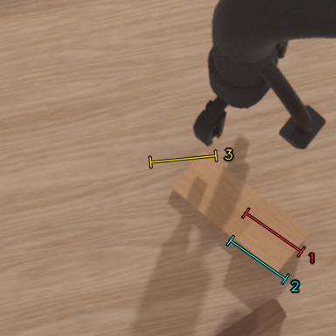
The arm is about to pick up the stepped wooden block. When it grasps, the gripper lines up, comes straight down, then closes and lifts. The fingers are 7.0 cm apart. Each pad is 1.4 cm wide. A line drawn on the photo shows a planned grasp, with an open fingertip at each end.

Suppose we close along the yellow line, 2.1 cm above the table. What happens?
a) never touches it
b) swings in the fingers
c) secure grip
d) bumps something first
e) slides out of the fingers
a
